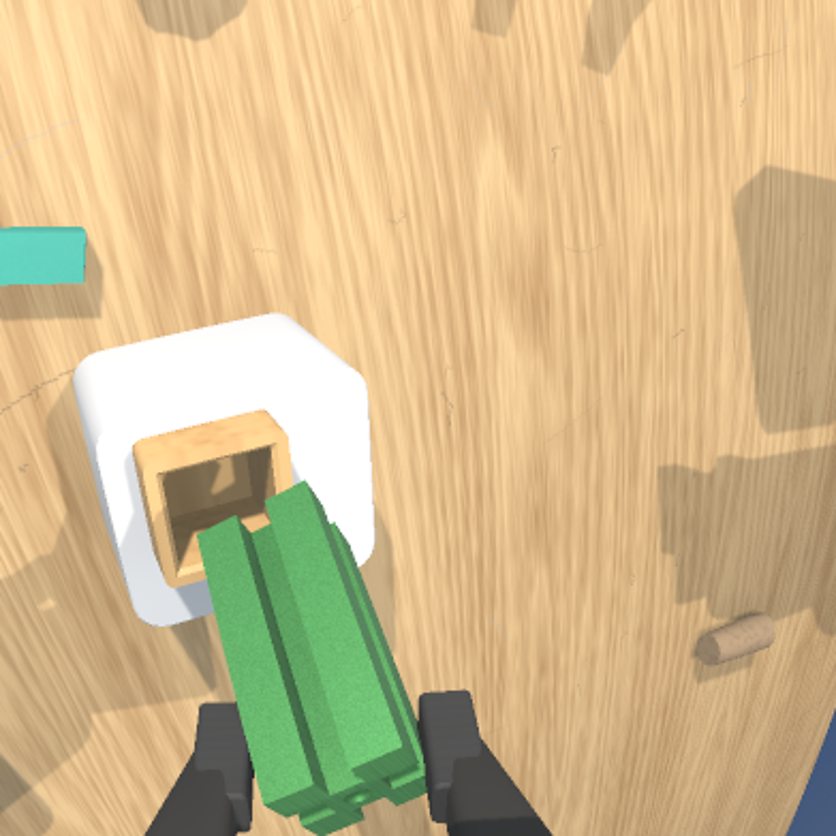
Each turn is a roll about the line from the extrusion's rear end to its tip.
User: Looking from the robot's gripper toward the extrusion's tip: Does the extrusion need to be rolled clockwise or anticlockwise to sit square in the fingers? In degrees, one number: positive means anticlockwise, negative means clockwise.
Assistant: -21
